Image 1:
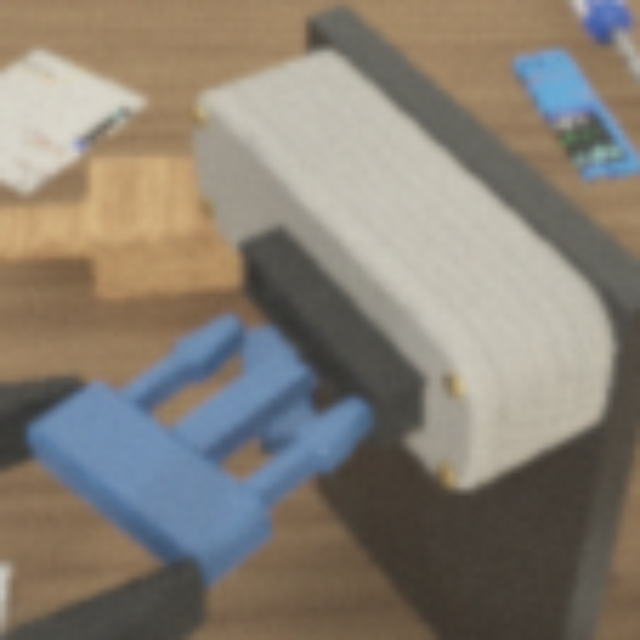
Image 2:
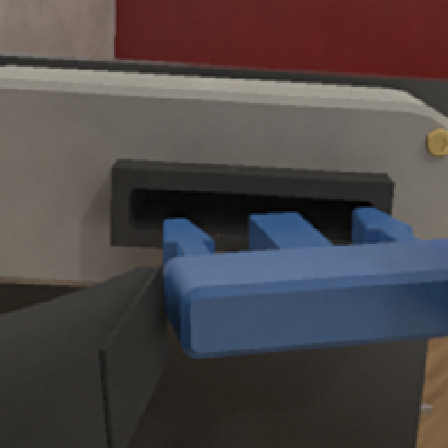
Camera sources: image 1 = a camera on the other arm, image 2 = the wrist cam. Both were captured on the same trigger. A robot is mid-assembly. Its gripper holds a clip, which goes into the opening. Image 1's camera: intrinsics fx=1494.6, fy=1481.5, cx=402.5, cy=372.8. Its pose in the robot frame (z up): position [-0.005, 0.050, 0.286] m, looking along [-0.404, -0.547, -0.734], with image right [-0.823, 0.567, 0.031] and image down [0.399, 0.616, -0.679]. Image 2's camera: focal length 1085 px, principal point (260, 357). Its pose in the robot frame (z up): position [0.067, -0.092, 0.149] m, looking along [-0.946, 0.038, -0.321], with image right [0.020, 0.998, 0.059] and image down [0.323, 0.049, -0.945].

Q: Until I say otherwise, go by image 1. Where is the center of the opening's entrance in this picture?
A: (306, 342)

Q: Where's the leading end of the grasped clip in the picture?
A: (297, 369)

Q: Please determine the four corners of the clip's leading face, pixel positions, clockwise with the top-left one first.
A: (228, 312), (369, 406), (371, 430), (232, 336)

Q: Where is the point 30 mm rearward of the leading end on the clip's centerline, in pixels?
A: (149, 480)

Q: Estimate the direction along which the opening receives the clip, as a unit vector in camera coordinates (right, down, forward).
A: [0.82, -0.40, 0.40]

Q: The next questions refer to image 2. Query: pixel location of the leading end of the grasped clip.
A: (271, 231)

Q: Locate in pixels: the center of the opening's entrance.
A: (251, 215)

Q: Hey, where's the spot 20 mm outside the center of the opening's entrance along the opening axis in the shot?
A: (253, 245)

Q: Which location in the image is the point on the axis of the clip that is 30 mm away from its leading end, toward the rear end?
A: (333, 294)

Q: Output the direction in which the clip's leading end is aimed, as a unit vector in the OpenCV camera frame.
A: [-0.23, -0.35, 0.91]

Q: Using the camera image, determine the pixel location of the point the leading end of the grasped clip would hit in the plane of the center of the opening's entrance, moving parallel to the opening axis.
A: (271, 226)

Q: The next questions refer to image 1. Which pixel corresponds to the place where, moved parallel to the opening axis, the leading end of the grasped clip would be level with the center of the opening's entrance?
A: (317, 361)

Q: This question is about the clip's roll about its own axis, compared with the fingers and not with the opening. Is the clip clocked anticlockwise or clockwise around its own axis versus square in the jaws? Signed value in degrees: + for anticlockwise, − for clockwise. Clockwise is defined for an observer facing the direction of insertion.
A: -2

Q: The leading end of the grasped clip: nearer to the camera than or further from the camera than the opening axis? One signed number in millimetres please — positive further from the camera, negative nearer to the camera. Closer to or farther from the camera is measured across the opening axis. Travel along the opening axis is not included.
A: -0.7

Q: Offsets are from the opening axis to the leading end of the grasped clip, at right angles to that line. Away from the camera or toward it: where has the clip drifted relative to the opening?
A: Toward it

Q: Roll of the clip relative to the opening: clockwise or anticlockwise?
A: Anticlockwise

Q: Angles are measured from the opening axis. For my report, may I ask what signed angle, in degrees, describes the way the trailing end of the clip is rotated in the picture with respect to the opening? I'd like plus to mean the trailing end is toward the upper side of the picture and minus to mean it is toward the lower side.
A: -11°

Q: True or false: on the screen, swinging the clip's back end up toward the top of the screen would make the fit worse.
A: False

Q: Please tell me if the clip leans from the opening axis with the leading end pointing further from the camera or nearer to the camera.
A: Further

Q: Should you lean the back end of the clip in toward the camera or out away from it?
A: away

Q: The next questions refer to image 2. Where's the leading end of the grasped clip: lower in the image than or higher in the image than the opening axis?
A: Lower

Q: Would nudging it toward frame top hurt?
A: No

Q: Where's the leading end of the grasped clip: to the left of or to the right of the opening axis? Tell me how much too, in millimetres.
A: Right, 2.9 mm

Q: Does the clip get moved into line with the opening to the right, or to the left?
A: left
